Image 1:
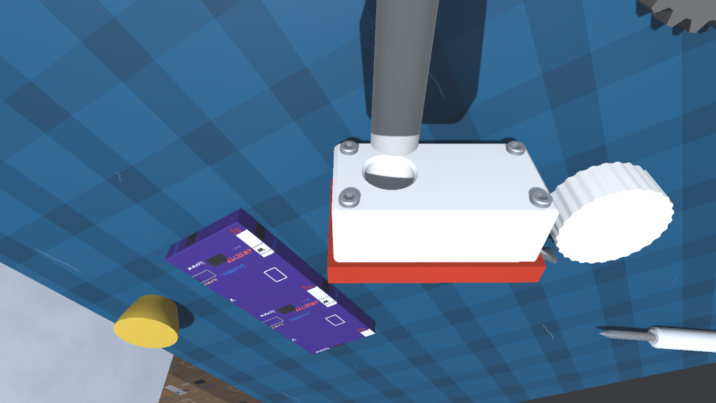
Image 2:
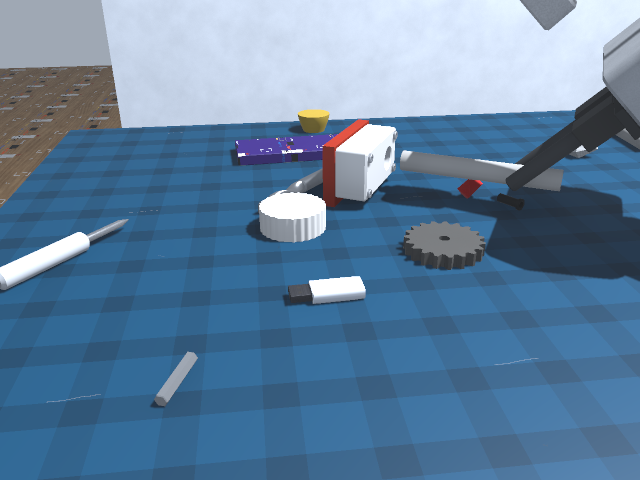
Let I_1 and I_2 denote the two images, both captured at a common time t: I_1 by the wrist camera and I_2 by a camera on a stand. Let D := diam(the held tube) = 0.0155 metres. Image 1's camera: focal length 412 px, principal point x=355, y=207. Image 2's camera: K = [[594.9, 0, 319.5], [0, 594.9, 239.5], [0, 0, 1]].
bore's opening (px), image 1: x=389, y=171
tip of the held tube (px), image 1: x=394, y=141
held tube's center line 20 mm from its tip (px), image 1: x=399, y=84
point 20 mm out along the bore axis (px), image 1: x=394, y=120
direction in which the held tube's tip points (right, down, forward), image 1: [-0.01, 0.72, 0.70]
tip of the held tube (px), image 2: x=402, y=160
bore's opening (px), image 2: x=388, y=158
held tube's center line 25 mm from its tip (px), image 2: x=433, y=164
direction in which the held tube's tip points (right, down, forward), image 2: [-0.92, -0.17, 0.36]
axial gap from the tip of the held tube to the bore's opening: 12 mm
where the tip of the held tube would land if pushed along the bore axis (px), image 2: x=387, y=158
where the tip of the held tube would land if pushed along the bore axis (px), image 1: x=391, y=171
